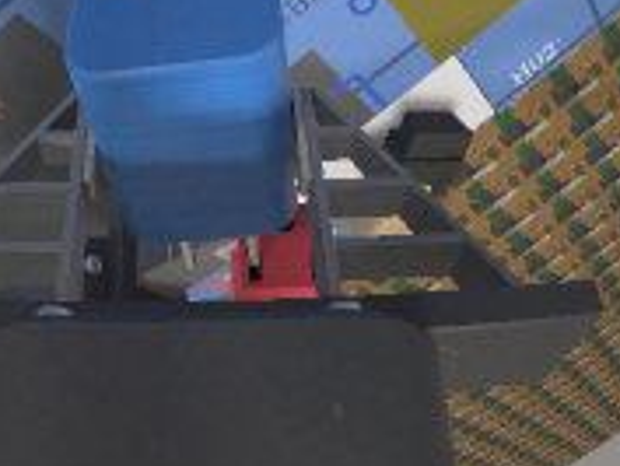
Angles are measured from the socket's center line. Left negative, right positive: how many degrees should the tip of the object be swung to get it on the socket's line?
-8°
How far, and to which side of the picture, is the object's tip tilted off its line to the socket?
8° to the right
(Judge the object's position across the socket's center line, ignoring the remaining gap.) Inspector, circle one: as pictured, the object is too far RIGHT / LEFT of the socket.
Left
